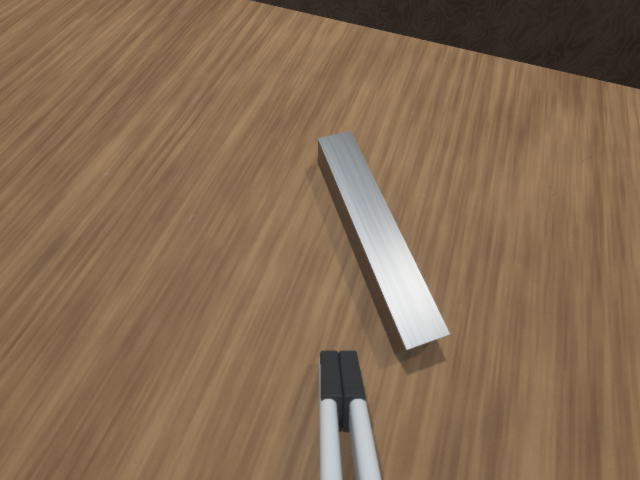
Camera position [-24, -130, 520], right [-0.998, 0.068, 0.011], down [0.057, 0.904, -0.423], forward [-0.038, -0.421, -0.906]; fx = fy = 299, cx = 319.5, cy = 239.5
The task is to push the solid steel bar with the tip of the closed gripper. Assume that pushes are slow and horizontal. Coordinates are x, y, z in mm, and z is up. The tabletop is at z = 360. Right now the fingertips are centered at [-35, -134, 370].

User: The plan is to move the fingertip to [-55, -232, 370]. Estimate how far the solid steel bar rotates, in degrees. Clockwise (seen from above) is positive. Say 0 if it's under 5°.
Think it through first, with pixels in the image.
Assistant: The push goes from [338, 366] to [356, 188].
In the image, it goes mostly up.
The center of mass is at [370, 231].
The push's line passes left of the center of mass.
Pushing up, left of the center of mass, turns it clockwise.
Answer: 9
